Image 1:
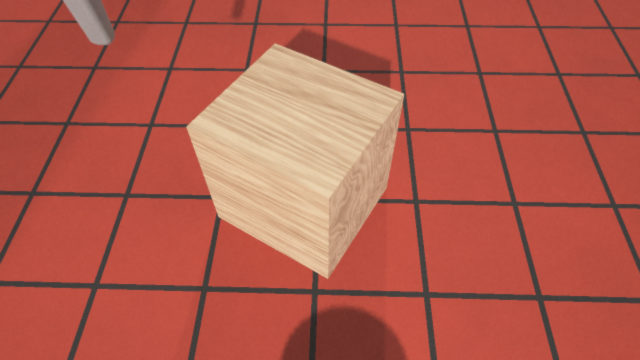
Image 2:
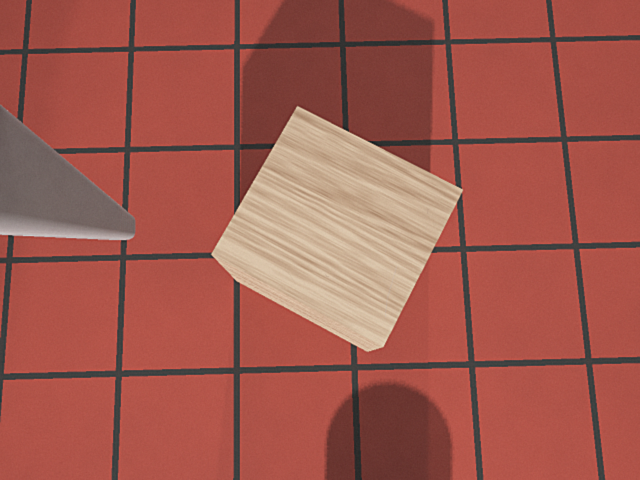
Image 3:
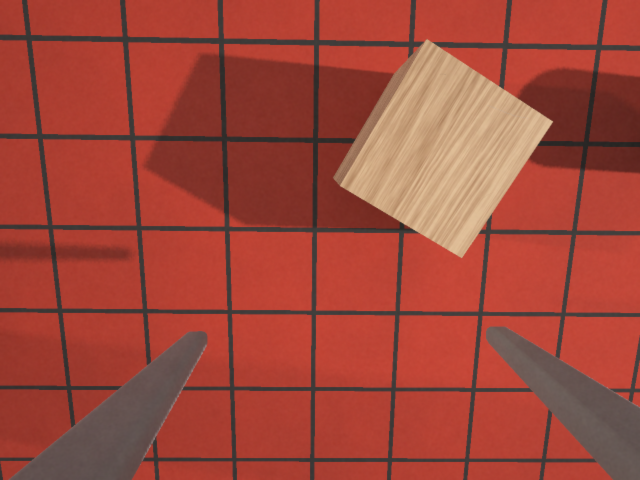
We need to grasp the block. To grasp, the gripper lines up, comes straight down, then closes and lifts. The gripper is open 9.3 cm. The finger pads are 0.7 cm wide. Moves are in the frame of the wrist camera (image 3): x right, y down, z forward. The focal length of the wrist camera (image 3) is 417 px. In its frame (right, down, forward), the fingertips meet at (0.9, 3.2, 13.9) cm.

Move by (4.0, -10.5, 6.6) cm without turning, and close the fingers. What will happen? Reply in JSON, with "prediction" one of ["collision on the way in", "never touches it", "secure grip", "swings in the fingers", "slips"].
{"prediction": "slips"}

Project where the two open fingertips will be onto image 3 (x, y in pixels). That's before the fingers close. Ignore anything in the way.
(326, 93) and (514, 91)

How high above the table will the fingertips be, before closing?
1.9 cm
